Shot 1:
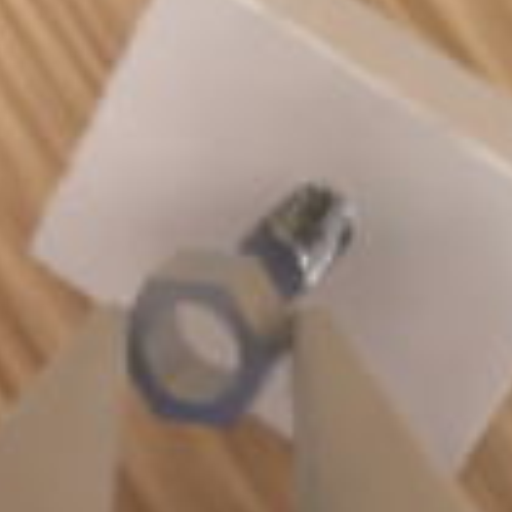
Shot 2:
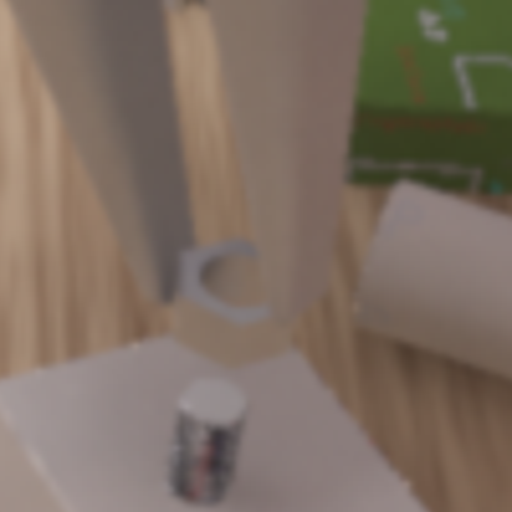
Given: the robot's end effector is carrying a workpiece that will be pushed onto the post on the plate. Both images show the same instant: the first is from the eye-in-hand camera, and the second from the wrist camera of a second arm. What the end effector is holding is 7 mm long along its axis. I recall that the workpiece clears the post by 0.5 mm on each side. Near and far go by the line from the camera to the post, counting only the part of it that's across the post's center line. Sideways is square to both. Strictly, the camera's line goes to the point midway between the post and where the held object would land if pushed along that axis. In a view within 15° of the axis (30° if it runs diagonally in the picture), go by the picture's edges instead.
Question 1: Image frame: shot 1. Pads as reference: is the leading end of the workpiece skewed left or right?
Right
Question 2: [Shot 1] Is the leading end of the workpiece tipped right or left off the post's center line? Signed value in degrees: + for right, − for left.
0
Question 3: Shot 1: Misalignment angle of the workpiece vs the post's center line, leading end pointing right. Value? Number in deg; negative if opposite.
0
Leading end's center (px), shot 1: [223, 320]
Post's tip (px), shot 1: [270, 270]
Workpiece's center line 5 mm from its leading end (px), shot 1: [199, 344]
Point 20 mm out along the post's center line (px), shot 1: [179, 362]
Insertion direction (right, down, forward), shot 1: [0.34, -0.18, 0.92]
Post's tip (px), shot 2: [214, 400]
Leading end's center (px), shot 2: [230, 326]
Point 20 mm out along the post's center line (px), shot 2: [242, 266]
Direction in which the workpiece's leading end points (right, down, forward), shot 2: [-0.07, 0.76, 0.64]
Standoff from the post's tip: 11 mm
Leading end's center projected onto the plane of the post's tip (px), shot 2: [215, 399]
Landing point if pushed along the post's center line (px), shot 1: [270, 272]
